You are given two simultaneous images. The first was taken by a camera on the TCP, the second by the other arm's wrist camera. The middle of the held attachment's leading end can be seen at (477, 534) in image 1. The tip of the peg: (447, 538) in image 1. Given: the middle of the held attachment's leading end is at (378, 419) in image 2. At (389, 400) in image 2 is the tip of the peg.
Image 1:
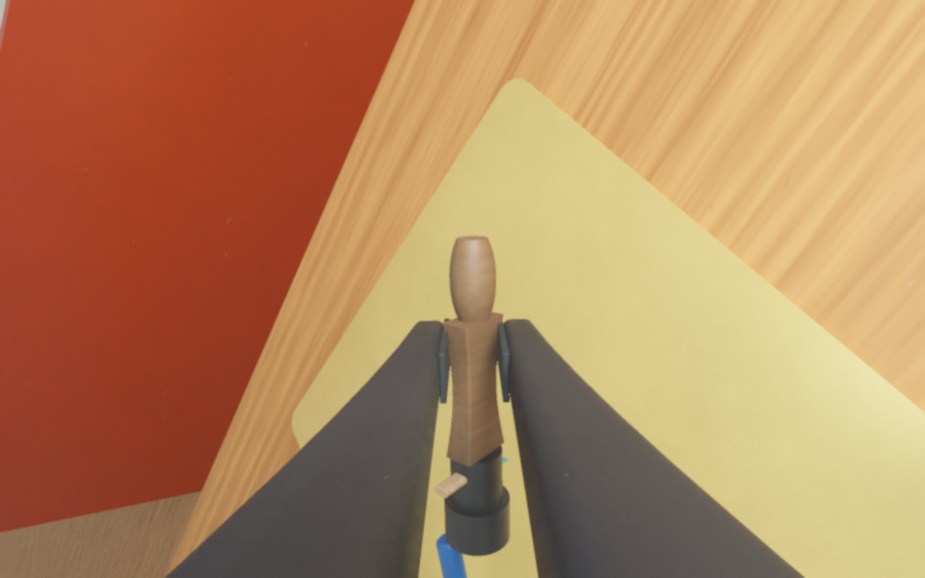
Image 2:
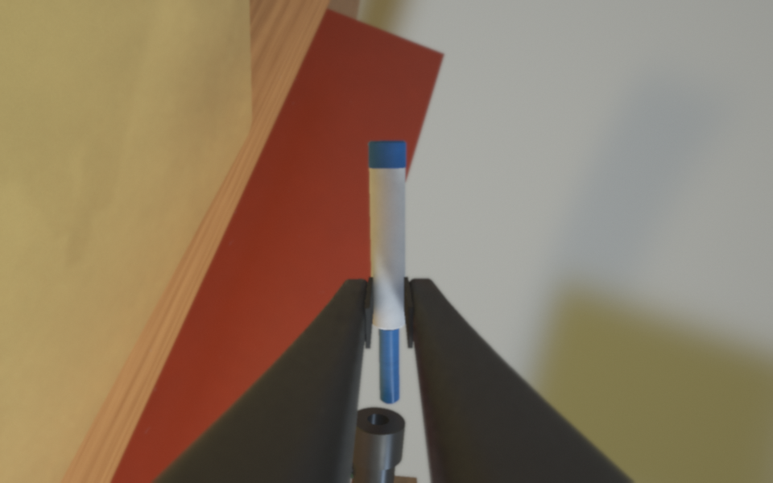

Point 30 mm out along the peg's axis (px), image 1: (425, 429)
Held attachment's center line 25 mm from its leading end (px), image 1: (475, 440)
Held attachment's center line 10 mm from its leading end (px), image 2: (375, 452)
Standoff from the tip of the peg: 0.15 cm
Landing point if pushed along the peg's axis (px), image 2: (378, 414)
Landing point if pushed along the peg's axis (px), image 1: (478, 539)

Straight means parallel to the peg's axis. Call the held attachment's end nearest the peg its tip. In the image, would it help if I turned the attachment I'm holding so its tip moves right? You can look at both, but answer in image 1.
Yes

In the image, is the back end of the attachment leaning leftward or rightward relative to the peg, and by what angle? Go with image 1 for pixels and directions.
Rightward, 8.3°

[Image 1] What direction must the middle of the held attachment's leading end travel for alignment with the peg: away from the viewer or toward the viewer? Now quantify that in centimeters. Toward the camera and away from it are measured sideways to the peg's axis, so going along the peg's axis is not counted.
Away, 0.32 cm
